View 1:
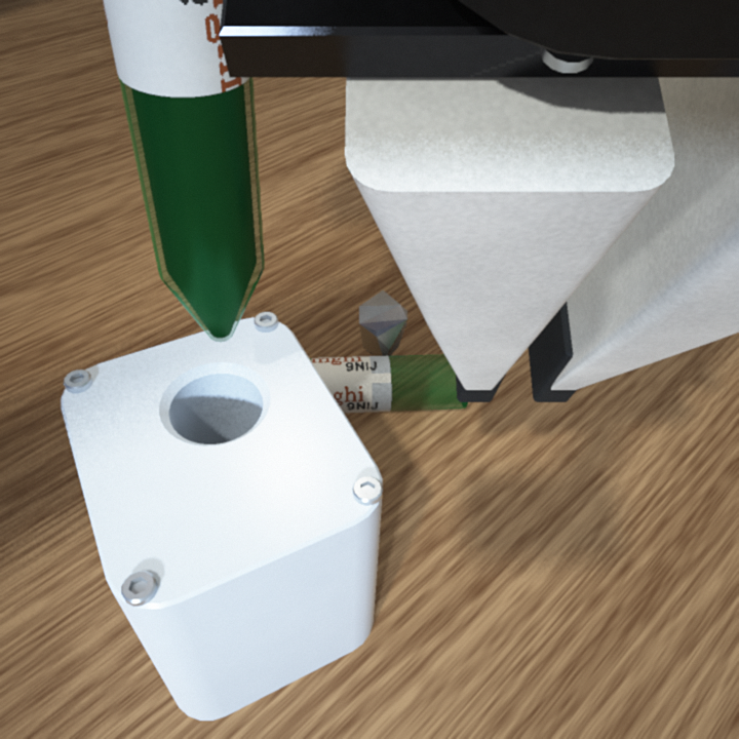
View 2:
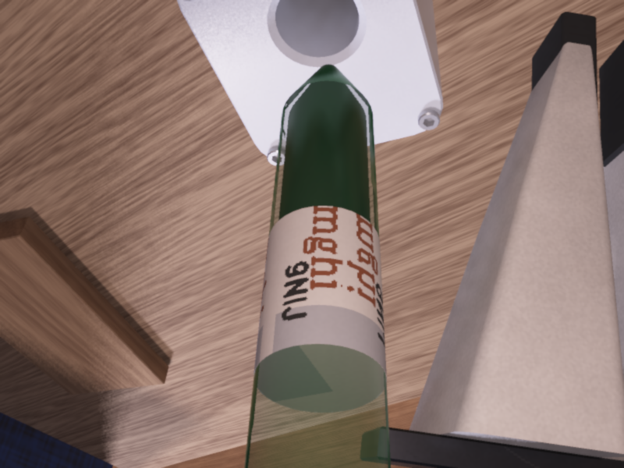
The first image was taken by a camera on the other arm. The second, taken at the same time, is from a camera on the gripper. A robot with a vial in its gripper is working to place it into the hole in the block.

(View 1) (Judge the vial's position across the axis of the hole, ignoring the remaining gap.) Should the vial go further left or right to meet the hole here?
left

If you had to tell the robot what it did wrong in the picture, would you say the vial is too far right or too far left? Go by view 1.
I'd say it's too far right.

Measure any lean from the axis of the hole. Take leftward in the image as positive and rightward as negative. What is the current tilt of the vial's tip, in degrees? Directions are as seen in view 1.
2°
